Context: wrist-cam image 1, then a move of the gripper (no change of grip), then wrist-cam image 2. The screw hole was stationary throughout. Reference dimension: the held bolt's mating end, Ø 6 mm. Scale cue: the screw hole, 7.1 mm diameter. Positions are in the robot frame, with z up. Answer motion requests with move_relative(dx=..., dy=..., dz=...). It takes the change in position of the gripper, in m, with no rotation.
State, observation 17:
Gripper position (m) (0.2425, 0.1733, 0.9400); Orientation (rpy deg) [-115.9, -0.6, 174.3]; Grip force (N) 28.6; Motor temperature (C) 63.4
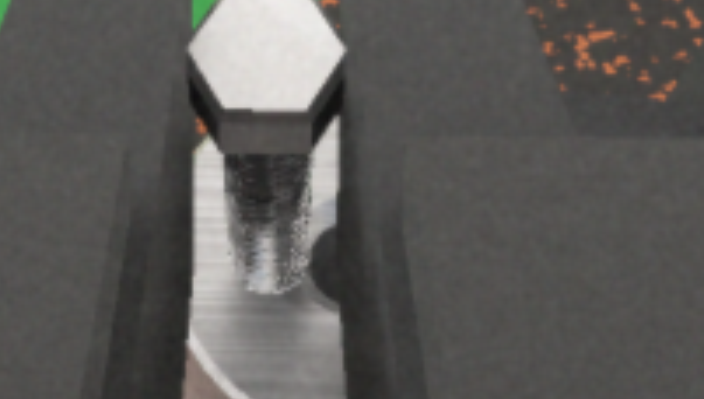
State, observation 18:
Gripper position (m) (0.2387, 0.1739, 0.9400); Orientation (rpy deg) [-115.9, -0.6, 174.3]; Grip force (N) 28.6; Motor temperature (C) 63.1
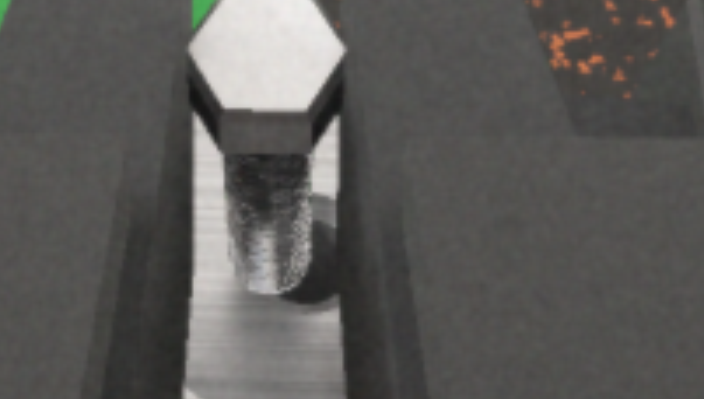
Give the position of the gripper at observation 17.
(0.2425, 0.1733, 0.9400)

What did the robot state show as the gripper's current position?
(0.2387, 0.1739, 0.9400)
